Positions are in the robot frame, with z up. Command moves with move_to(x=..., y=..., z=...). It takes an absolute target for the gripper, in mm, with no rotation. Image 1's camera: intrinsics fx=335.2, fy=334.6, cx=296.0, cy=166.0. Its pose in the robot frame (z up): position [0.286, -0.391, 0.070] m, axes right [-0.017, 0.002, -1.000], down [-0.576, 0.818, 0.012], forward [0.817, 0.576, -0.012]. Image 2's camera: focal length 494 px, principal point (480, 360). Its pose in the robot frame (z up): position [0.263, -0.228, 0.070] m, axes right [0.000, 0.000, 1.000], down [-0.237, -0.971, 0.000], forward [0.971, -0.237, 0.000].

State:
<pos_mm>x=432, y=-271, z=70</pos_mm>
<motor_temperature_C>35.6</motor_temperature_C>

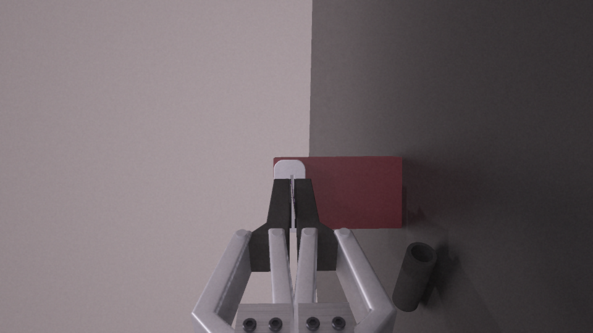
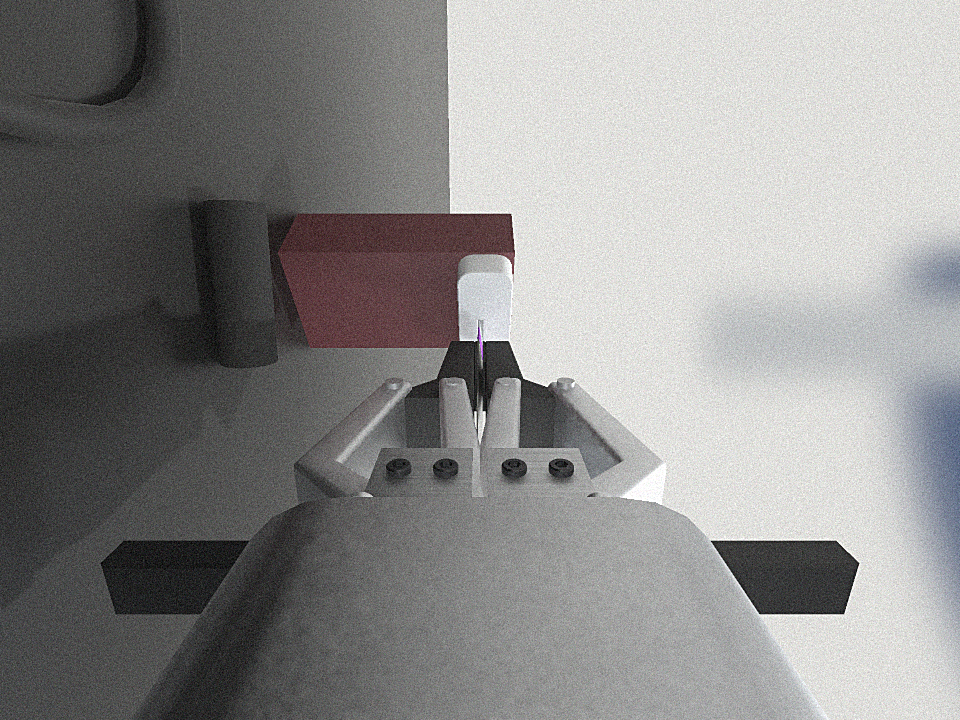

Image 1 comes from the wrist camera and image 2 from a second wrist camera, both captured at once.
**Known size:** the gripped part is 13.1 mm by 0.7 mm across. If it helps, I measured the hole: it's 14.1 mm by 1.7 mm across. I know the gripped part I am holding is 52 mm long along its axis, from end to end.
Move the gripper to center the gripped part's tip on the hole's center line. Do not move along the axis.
move_to(x=434, y=-273, z=70)
